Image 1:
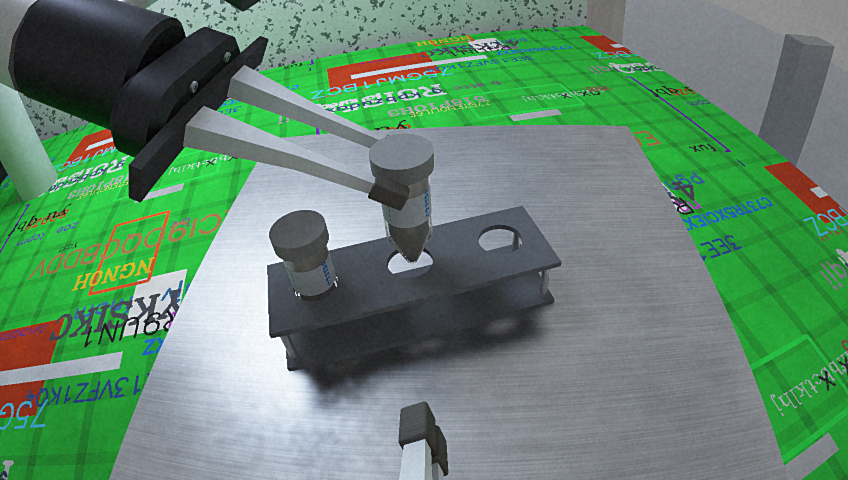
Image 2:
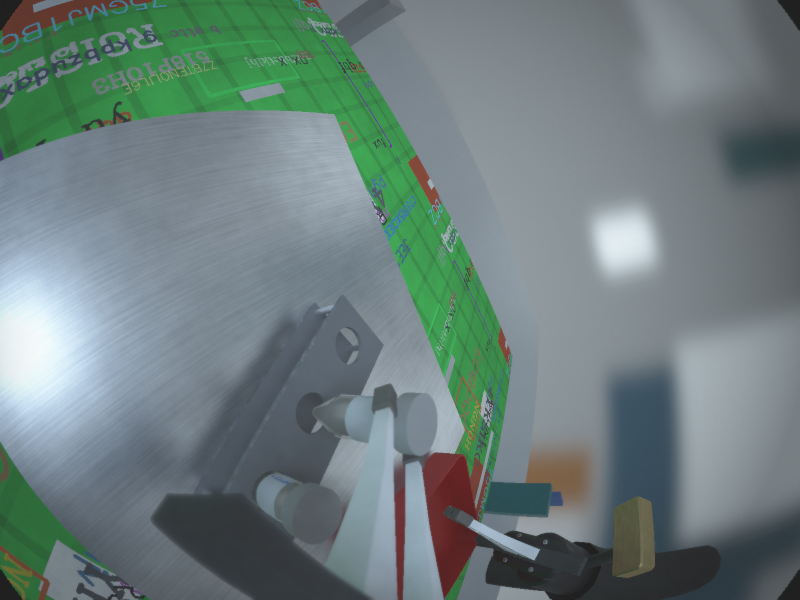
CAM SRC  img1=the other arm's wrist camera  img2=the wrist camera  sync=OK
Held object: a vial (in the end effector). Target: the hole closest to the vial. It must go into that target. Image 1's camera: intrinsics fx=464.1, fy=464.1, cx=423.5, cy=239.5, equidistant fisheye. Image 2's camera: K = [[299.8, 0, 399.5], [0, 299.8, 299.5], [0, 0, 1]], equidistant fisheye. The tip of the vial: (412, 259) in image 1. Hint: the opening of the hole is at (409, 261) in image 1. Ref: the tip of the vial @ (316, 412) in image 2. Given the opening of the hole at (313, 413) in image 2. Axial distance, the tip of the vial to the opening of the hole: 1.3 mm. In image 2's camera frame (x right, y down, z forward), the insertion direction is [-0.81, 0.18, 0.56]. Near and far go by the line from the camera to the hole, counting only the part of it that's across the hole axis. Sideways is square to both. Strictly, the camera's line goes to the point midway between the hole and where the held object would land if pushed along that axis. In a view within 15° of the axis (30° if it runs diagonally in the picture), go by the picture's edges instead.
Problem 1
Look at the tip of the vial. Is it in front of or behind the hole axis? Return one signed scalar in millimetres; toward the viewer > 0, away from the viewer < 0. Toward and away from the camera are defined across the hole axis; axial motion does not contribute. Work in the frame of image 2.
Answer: -1.0
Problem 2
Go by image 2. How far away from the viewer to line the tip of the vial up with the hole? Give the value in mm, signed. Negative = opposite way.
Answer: -1.0
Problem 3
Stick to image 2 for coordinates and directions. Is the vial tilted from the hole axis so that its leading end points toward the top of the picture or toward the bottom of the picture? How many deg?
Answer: 0.8° up
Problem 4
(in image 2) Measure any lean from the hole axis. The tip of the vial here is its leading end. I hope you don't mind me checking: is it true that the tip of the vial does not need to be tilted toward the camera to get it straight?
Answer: Yes
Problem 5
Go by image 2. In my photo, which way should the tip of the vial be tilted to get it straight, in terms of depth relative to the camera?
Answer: Away from the camera
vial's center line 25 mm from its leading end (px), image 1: (408, 226)
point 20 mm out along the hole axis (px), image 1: (406, 233)
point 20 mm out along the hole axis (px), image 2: (335, 416)
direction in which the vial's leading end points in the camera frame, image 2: [-0.84, 0.15, 0.52]
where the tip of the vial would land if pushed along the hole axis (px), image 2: (314, 412)
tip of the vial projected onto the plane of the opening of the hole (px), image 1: (412, 261)
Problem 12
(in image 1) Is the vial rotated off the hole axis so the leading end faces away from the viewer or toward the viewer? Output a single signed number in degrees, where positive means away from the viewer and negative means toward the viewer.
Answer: +3.0
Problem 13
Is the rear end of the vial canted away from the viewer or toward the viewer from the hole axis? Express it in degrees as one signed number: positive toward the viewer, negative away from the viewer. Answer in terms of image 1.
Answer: +3.0
